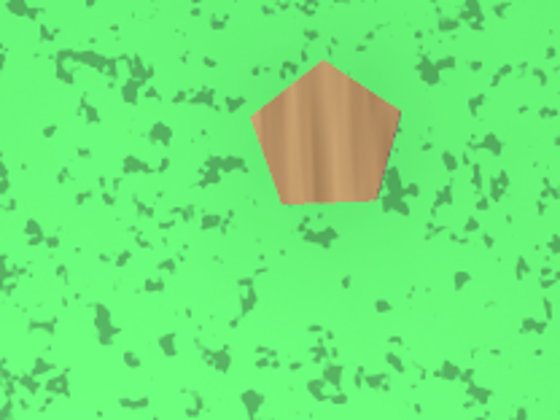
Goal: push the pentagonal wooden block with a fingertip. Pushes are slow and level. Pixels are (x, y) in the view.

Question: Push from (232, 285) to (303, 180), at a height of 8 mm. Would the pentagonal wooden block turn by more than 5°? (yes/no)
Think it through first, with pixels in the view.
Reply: In the view, it goes mostly up.
The center of mass is at (328, 139).
The push's line passes through the center of mass.
Pushing up, through the center of mass, slides it with almost no turn.
Answer: no
